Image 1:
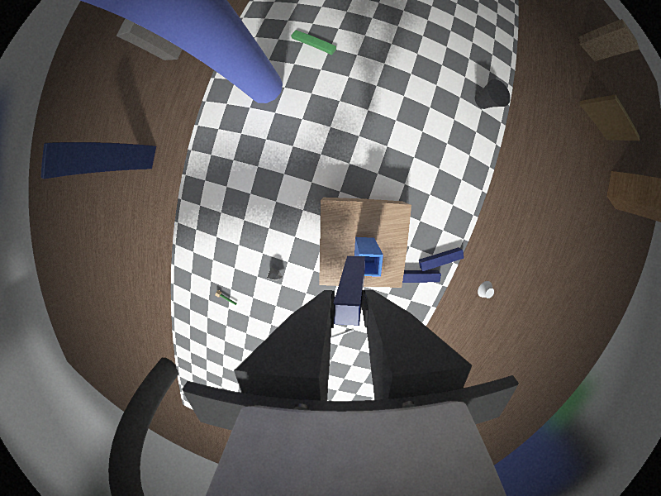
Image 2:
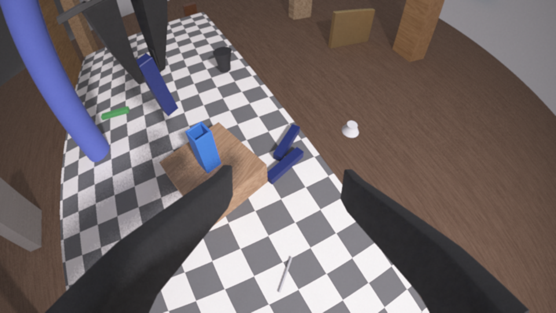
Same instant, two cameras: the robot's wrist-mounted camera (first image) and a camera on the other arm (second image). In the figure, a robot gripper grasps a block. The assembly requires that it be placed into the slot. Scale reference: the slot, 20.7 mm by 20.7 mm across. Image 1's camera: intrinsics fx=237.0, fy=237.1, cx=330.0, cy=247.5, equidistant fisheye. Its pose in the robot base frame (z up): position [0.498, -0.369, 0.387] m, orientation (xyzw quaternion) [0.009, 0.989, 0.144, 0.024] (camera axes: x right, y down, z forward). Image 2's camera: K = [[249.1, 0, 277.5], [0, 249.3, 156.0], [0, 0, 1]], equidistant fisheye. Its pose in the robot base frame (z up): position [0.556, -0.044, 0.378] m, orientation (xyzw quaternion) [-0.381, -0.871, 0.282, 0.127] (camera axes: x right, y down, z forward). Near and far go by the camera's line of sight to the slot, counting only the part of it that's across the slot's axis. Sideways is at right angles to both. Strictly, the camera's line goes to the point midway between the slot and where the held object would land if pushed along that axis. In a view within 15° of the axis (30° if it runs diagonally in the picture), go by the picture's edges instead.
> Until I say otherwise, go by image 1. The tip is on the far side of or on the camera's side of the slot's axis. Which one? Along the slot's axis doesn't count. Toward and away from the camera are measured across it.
Camera's side

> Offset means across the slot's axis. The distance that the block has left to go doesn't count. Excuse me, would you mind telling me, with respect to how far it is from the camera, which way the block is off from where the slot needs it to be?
Too near the camera

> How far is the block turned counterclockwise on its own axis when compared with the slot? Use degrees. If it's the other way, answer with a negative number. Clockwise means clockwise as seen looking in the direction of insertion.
3

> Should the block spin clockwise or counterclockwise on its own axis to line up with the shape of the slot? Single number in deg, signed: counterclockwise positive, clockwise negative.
-3

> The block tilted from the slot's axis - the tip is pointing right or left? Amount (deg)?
Right, 7°
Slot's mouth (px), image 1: (370, 265)
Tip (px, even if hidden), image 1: (356, 264)
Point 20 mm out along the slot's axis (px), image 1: (372, 271)
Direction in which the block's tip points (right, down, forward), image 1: [0.17, -0.32, 0.93]
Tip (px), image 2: (170, 109)
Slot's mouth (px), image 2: (197, 131)
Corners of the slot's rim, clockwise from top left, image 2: (188, 131), (200, 123), (208, 131), (195, 139)
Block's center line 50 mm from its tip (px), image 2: (154, 81)
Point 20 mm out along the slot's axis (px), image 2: (194, 121)
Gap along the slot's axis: 44.1 mm
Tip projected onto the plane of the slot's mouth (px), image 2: (179, 132)
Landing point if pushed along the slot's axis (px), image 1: (353, 250)
